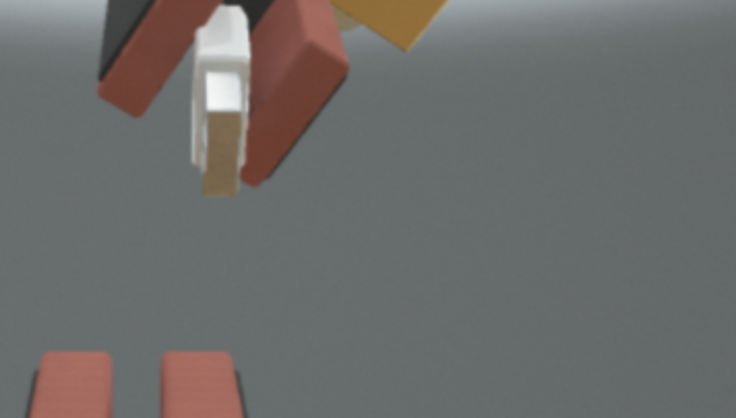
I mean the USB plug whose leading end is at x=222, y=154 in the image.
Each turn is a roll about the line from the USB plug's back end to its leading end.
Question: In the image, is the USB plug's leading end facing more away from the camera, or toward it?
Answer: Toward

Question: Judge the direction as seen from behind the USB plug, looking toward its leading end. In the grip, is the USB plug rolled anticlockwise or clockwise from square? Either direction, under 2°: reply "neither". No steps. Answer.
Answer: Clockwise

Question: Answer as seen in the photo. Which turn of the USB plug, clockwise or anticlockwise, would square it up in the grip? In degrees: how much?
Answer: Clockwise, 32°
